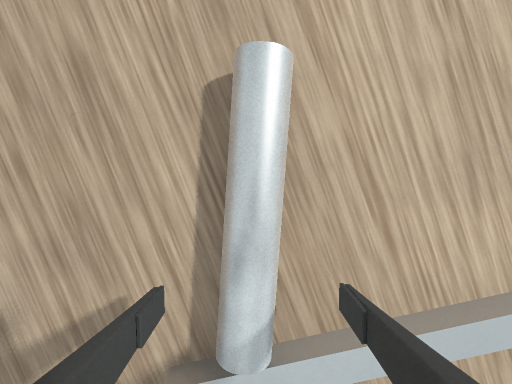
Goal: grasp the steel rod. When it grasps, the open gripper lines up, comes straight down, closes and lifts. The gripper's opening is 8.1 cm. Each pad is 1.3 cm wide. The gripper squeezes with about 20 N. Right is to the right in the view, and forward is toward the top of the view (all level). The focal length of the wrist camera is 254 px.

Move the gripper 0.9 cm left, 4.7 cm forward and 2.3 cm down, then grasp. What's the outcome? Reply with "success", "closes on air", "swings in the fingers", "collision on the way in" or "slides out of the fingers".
success

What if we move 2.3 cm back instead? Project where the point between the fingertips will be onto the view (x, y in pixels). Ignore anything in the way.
[252, 344]

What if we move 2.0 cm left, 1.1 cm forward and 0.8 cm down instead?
[211, 267]

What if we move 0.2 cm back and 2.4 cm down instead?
[251, 280]

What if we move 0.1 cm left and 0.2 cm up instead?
[250, 299]

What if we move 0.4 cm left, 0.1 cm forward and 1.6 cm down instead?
[244, 280]

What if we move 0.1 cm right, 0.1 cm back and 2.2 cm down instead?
[253, 280]

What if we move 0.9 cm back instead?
[252, 316]
